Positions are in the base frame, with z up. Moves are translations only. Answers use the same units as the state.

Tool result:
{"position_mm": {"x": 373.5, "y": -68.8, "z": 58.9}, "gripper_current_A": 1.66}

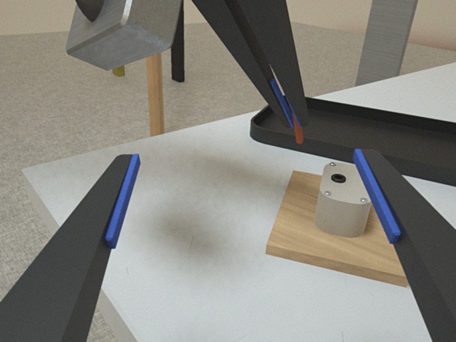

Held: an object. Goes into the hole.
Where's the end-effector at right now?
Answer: {"x": 373.5, "y": -68.8, "z": 58.9}

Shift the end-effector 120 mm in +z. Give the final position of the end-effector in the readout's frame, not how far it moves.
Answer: {"x": 373.5, "y": -68.8, "z": 178.9}
